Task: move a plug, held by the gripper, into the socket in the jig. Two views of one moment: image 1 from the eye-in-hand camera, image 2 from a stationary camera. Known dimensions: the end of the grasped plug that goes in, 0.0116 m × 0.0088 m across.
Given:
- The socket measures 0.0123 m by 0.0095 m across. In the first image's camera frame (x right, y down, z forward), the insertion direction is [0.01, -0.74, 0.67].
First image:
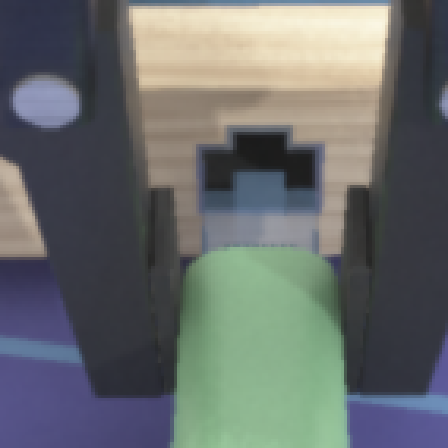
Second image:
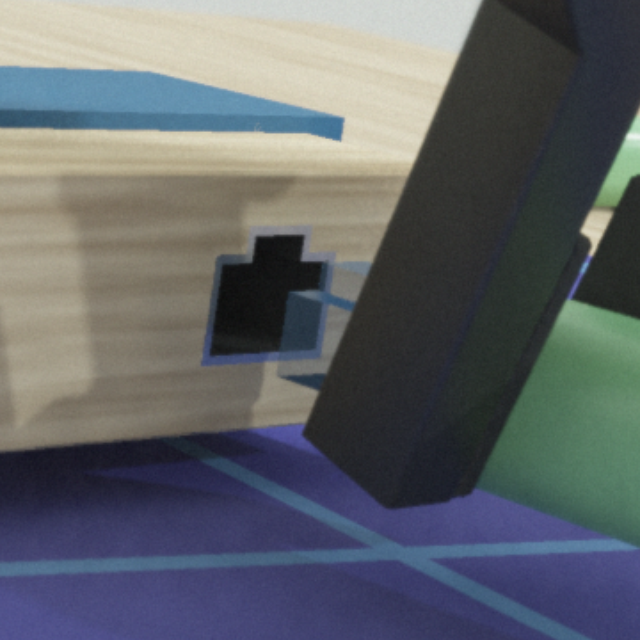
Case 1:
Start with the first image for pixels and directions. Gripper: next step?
It's lined up and straight, so slide it straight in.
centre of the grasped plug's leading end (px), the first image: (260, 216)
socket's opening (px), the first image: (260, 179)
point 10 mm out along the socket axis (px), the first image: (260, 231)
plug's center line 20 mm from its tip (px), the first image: (260, 334)
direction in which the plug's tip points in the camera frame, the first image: [0.01, -0.75, 0.67]
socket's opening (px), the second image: (269, 307)
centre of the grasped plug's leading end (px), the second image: (331, 330)
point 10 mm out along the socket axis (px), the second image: (364, 337)
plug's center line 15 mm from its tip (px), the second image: (481, 379)
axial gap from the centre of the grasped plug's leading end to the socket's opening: 7 mm
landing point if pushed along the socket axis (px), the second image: (269, 311)
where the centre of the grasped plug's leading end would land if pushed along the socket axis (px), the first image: (260, 181)
